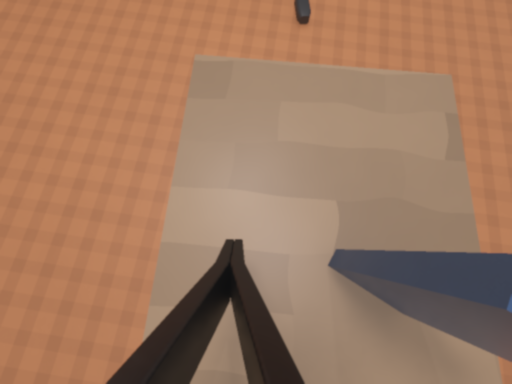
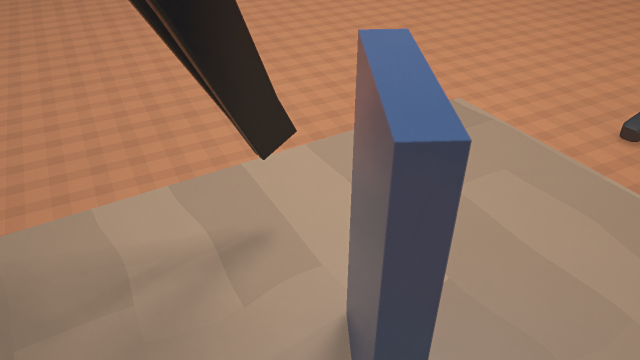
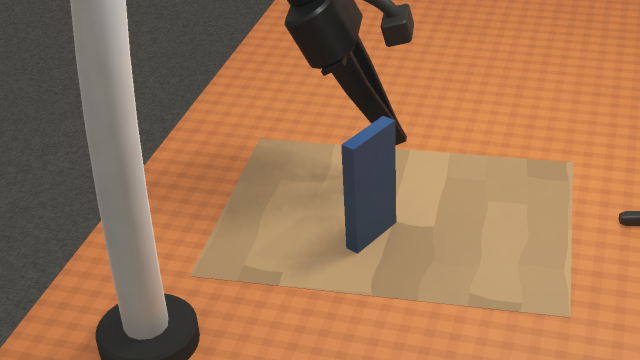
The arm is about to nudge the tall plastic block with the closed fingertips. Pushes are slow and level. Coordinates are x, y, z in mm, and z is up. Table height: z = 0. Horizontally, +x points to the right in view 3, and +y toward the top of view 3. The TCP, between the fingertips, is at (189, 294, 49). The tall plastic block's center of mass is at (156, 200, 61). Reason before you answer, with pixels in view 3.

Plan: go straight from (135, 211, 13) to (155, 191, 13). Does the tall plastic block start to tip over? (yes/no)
Center of mass: (370, 185)
Path: (350, 219) to (370, 230)
The push is 13 mm up, and the edge of the base is 7 mm past the center of mass.
Tipping takes table friction over about 0.5, and most tables have less.
Answer: no
